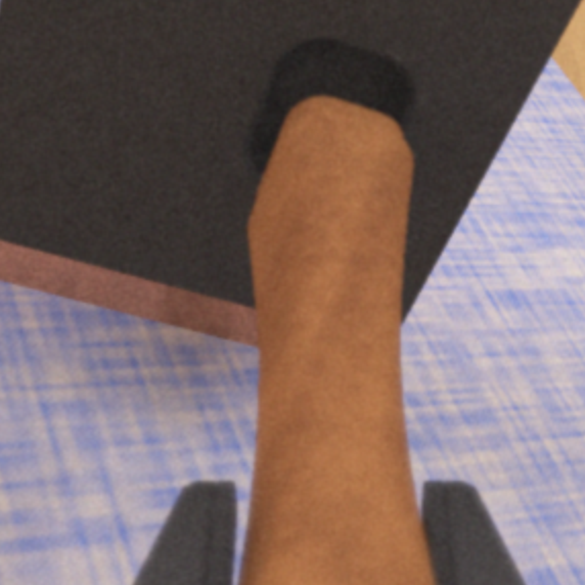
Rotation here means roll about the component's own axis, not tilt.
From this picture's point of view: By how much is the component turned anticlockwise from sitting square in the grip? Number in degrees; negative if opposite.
-20

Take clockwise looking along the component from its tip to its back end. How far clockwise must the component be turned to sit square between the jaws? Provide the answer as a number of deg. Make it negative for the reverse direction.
20

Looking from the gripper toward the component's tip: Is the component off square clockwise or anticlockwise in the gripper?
clockwise

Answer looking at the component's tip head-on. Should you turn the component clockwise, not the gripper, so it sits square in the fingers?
yes
